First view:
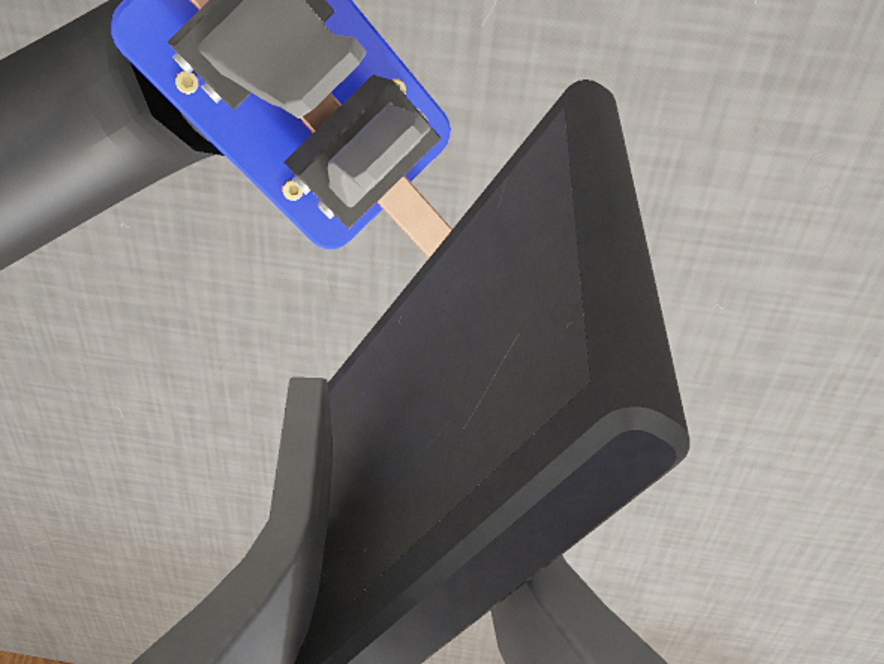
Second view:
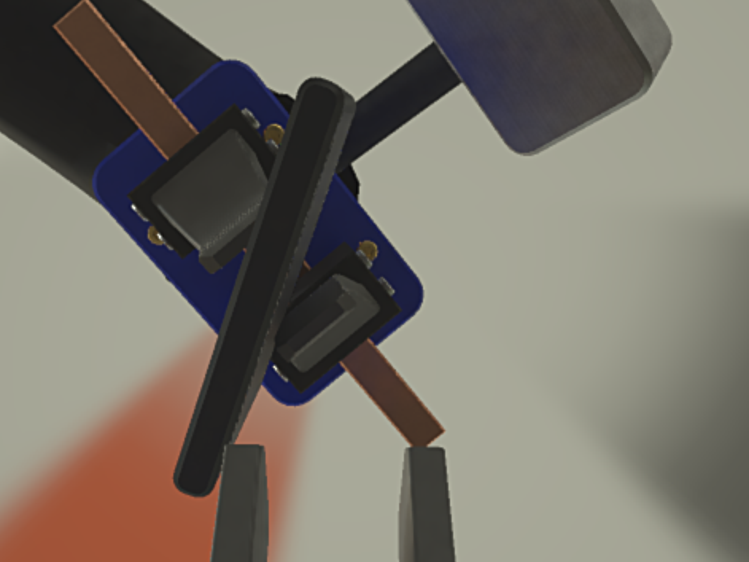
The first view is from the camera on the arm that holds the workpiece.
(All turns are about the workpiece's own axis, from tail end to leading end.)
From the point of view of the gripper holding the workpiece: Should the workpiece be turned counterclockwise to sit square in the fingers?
yes
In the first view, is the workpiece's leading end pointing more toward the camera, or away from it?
away
